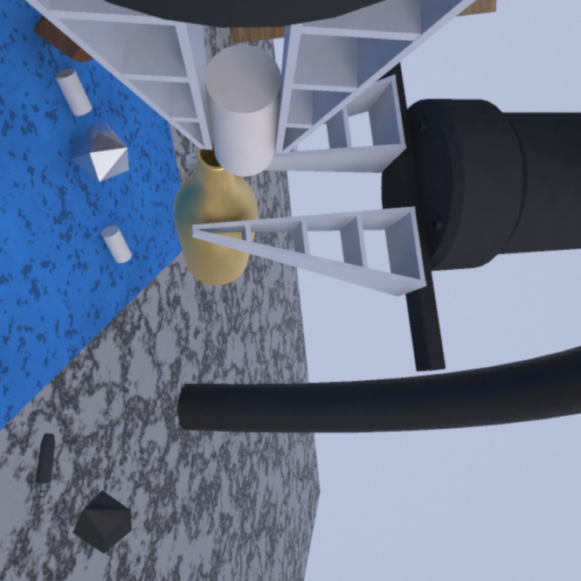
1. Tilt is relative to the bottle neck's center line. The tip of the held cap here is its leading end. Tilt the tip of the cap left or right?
Left
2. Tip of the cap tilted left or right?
Right
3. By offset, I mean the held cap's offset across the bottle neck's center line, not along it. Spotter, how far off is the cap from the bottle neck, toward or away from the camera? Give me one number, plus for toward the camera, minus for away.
+1.8 mm
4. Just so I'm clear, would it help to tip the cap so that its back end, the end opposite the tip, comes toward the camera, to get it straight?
Yes
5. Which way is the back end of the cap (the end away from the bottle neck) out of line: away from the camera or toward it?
Away from the camera
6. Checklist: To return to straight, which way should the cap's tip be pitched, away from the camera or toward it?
The tip should be pitched 3° away from the camera.
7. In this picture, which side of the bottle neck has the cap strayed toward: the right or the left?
It has strayed toward the right.
